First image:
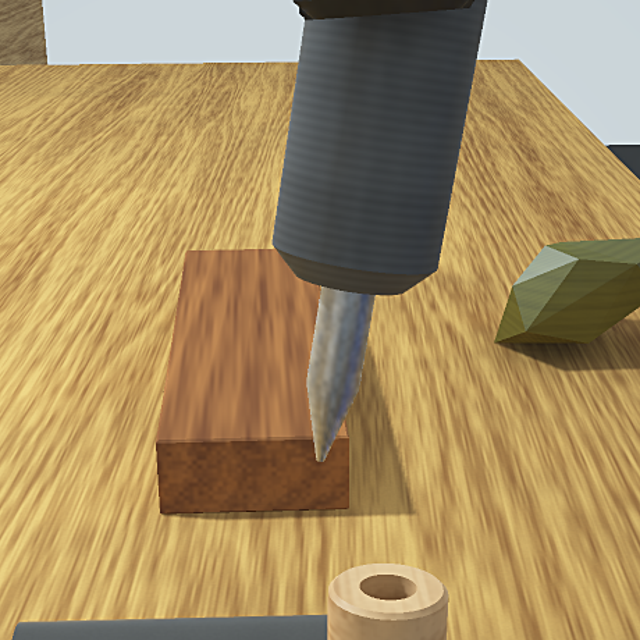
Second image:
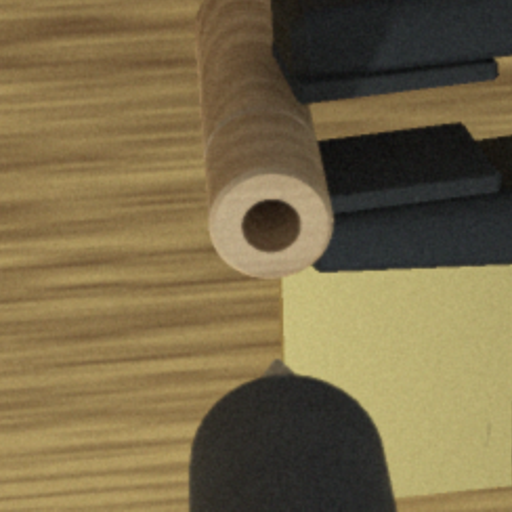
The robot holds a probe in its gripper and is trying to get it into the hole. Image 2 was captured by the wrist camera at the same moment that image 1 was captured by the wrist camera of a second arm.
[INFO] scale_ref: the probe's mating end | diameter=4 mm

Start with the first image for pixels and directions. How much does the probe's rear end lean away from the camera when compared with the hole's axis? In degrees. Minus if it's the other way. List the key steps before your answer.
If it were straight, the probe would be seen about 70° from end-on
It's seen about 71° from end-on
Its rear end leans 71 - 70 = 1° further from the camera, so its leading end points nearer to the camera
Answer: 1

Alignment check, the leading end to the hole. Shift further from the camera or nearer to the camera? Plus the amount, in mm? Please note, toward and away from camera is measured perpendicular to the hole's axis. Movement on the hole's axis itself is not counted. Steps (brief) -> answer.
The first image: leading end at (320, 460), hole at (388, 587)
The second image: leading end at (277, 362), hole at (271, 225)
Let g be the gap along the axis, d the offset away from the first image's camera, and s the offset to the right in the first image
s ≈ -5.5 mm
In the first image it looks 9.3 mm out along the axis: 0.9 g + 0.44 d + 0.01 s = 9.3
In the second image it looks -1.0 mm across the axis (right is positive): -0.99 d + 0.14 s = -1.0
Solving: g = 10.3 mm, d = 0.2 mm
Answer: nearer, 0.2 mm

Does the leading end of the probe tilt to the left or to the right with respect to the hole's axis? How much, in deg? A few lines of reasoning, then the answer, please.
Leading end at (320, 460)
30 mm back along its center line: (387, 59)
If it were straight, that would be at (325, 55)
The difference has a component of 61.7 px to the right
At about 14.36 px/mm, that's 61.7 / 14.36 = 4.3 mm
Its rear end leans asin(4.3 / 30) = 8° that way, so its leading end points to the left
Answer: left, 8°

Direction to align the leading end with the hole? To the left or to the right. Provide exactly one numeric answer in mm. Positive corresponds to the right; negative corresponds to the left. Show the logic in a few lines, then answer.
Leading end at (320, 460), hole at (388, 587)
Gap along the axis ≈ 10.4 mm
Pushed straight in, it lands at (318, 583)
Its miss has a component of 69.6 px to the left
Scale that way ≈ 12.7 px/mm
Offset = 69.6 / 12.7 = 5.5 mm
Answer: 5.5
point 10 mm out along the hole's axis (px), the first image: (391, 468)
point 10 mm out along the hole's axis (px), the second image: (280, 291)
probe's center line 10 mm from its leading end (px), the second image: (283, 423)
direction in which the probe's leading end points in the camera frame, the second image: [0.03, -0.18, 0.98]
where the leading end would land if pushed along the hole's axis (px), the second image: (267, 290)
